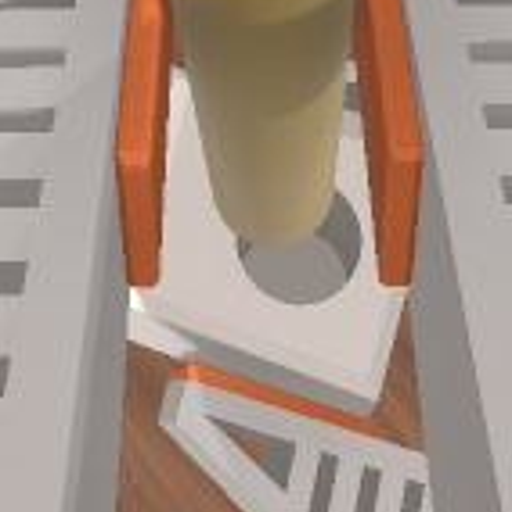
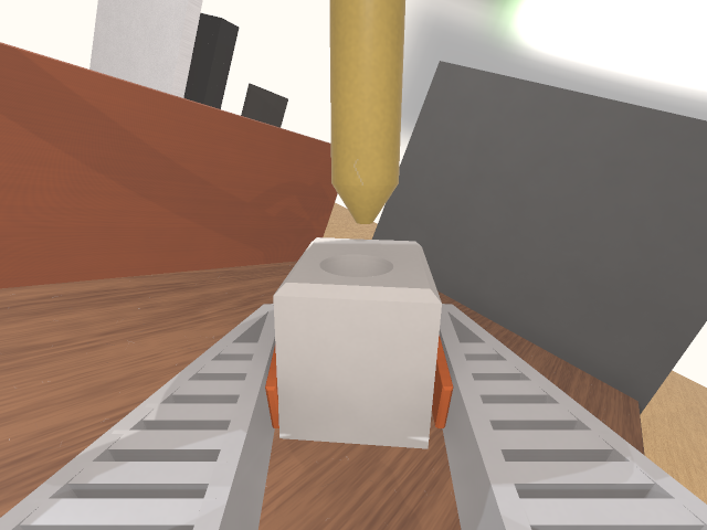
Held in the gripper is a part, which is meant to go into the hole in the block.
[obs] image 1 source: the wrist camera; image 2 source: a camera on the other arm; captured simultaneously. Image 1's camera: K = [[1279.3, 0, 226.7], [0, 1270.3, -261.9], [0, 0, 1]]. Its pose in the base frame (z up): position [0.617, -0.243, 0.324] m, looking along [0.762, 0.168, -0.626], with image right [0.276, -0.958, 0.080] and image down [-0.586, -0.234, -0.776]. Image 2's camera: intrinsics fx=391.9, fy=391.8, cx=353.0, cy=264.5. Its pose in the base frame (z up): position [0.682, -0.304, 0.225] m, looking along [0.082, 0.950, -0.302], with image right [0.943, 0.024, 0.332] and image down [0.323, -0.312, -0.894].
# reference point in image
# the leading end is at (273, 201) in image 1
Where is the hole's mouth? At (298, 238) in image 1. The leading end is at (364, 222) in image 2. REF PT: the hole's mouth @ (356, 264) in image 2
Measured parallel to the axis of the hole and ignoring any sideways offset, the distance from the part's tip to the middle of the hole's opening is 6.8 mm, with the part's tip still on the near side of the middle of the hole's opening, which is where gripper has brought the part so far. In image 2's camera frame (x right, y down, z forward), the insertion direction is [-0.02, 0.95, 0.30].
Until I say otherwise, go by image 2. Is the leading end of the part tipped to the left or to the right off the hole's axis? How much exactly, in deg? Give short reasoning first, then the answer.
Leading end at (364, 222)
30 mm back along its center line: (367, 27)
If it were straight, that would be at (370, 26)
The difference has a component of 2.9 px to the left
At about 6.62 px/mm, that's 2.9 / 6.62 = 0.4 mm
Its back end leans asin(0.4 / 30) = 1° that way, so its leading end points to the right
Final answer: right, 1 degree
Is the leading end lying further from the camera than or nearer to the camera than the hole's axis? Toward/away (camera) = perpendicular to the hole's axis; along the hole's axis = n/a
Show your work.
Image 2: leading end at (364, 222), hole at (356, 264)
Image 1: leading end at (273, 201), hole at (298, 238)
Let g be the gap along the axis, d the offset away from image 2's camera, and s the offset to the right in image 2
s ≈ 1.2 mm
In image 2 it looks 7.4 mm out along the axis: 0.95 g + 0.3 d = 7.4
In image 1 it looks -2.8 mm across the axis (right is positive): -0.99 d + 0.13 s = -2.8
Solving: g = 6.8 mm, d = 3.0 mm
Final answer: further
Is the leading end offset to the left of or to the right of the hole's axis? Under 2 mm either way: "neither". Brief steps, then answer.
Leading end at (364, 222), hole at (356, 264)
Gap along the axis ≈ 6.8 mm
Pushed straight in, it lands at (363, 259)
Its miss has a component of 6.7 px to the right
Scale that way ≈ 5.71 px/mm
Offset = 6.7 / 5.71 = 1.2 mm
Final answer: neither
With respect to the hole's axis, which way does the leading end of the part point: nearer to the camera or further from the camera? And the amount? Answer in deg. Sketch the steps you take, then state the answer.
If it were straight, the part would be seen about 78° from end-on
It's seen about 80° from end-on
Its back end leans 80 - 78 = 2° further from the camera, so its leading end points nearer to the camera
Final answer: nearer, 2 degrees
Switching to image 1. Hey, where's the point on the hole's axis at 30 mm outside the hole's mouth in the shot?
(309, 154)
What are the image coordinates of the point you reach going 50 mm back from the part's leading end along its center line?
(264, 14)
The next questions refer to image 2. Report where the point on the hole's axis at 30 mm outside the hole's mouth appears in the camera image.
(361, 72)
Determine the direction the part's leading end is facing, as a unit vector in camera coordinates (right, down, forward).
[-0.01, 0.96, 0.28]
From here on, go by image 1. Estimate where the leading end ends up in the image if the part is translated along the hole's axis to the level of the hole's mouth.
(273, 217)
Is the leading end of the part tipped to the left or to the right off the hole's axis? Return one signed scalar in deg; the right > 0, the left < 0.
1
